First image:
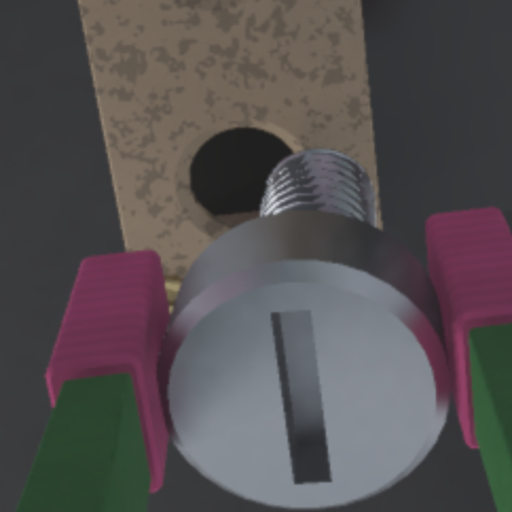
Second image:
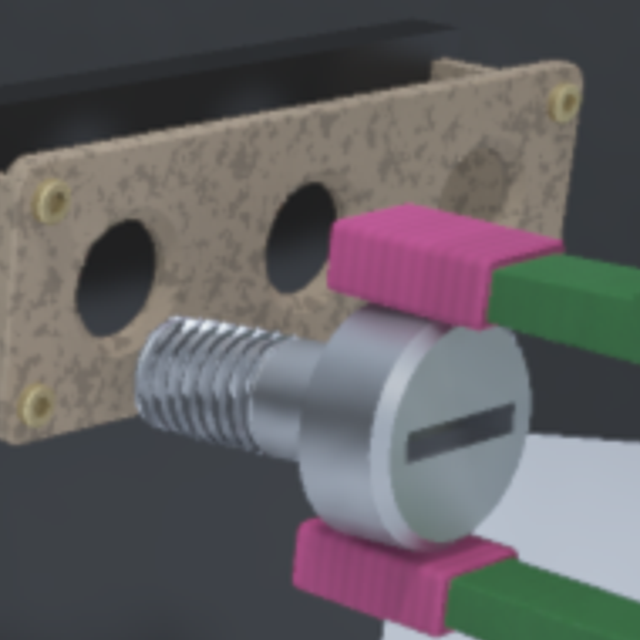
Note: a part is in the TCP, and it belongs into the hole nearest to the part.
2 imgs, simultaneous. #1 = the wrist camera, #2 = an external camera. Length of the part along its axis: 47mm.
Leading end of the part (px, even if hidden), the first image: (319, 196)
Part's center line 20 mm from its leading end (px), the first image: (313, 267)

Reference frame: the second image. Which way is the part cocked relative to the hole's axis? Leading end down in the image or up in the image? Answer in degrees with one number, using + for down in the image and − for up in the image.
5
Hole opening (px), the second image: (128, 282)
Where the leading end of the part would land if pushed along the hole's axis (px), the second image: (125, 358)
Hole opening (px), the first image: (245, 183)
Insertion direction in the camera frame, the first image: [-0.09, -0.37, 0.93]
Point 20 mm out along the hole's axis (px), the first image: (243, 249)
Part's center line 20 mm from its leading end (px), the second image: (287, 397)

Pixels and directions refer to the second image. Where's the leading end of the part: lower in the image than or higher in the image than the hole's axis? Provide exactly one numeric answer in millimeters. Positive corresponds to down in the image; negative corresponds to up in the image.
9.8

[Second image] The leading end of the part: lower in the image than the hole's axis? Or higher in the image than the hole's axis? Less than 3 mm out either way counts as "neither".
Lower

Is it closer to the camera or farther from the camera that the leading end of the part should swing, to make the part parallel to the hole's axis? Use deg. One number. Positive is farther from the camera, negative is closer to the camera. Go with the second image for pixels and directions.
-1
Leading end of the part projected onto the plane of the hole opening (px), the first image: (316, 171)
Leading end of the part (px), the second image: (170, 373)

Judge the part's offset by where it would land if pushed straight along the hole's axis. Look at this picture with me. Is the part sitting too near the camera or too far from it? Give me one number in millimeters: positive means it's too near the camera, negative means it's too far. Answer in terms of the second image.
-4.4 mm

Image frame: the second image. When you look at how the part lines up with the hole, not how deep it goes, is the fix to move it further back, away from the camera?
No
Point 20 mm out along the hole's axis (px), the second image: (240, 316)
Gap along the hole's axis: 8.4 mm
